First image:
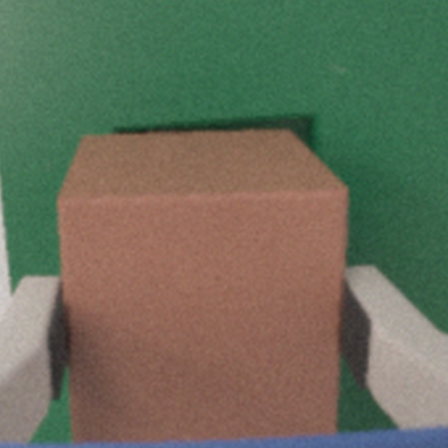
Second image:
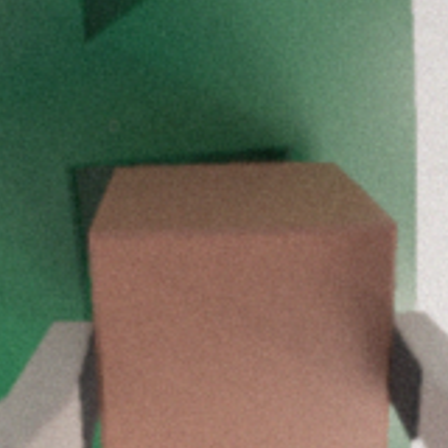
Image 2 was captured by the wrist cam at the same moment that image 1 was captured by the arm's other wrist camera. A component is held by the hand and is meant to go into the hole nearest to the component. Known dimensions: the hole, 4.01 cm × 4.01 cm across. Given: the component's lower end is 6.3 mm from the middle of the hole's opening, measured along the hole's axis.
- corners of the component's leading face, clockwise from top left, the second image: x=121, y=171, x=329, y=165, x=327, y=361, x=130, y=367
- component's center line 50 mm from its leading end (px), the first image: x=205, y=329
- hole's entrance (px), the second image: x=187, y=261
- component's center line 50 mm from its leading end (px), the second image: x=246, y=372
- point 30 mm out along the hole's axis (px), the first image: x=228, y=253
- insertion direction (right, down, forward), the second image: [-0.02, -0.31, 0.95]
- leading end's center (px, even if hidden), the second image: x=227, y=269
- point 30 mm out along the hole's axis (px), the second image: x=199, y=327
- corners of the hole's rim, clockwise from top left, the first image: x=116, y=131, x=314, y=117, x=324, y=310, x=132, y=323
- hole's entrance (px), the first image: x=222, y=222
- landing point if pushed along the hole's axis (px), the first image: x=188, y=225
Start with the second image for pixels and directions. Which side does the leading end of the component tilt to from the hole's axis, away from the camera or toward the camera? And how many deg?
away, 6°
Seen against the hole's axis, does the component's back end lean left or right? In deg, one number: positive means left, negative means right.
2
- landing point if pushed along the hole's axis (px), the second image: x=224, y=257
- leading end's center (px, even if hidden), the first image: x=188, y=231
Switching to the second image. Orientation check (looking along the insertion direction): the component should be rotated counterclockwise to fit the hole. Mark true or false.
True
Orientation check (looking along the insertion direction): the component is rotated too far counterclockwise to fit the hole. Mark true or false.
False
